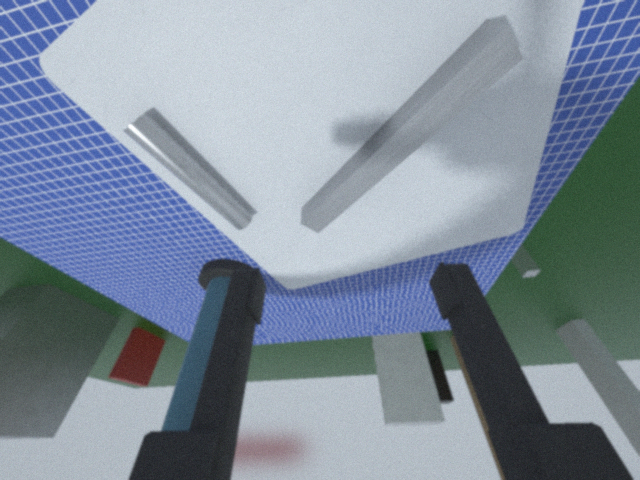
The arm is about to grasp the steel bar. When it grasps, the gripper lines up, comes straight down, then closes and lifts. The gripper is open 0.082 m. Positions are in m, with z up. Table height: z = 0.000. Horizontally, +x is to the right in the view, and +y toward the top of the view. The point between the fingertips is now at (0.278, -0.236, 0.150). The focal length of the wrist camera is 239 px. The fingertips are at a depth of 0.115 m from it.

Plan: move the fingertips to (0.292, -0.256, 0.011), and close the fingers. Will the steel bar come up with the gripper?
No

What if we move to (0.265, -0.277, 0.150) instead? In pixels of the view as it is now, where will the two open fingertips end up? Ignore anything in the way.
(253, 313) and (387, 309)

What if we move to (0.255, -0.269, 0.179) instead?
(222, 362) and (384, 358)

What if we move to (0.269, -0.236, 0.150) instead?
(244, 277) and (415, 272)

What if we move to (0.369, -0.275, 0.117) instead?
(410, 265) and (528, 261)
